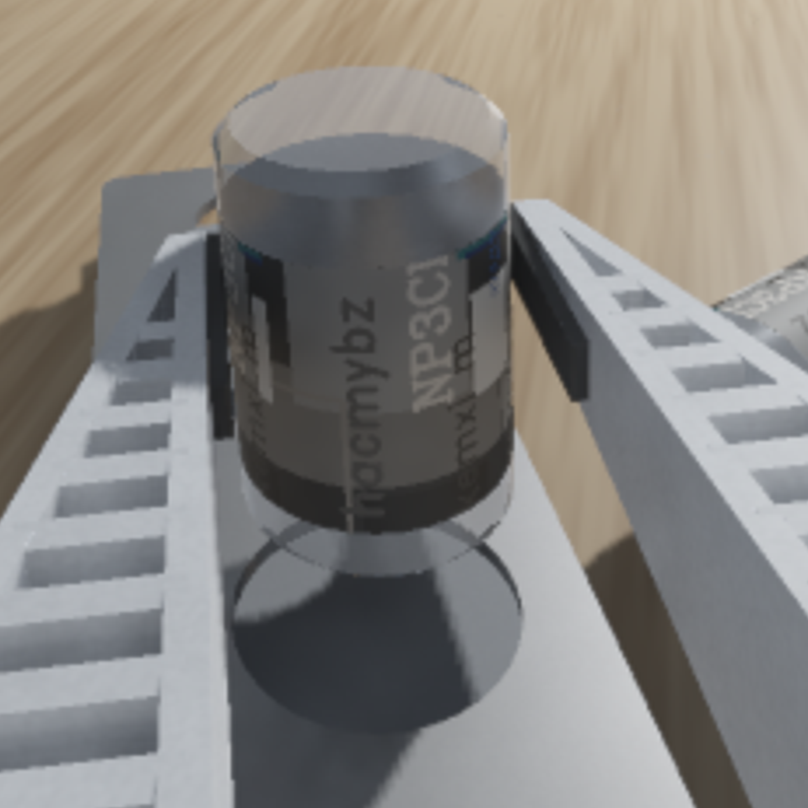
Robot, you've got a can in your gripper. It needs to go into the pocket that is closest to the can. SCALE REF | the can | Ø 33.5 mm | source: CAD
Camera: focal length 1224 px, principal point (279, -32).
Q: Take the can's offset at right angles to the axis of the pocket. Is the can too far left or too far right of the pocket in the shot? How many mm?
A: Right, 1.2 mm
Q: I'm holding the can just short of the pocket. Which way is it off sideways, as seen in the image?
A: Right.
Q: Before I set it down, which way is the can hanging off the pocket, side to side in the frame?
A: Right
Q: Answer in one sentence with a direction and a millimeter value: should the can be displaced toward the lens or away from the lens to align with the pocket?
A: It should be displaced 9.3 mm toward the lens.
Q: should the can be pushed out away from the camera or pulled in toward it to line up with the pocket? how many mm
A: pulled in toward the camera, 9.3 mm
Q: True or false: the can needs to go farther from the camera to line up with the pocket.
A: False
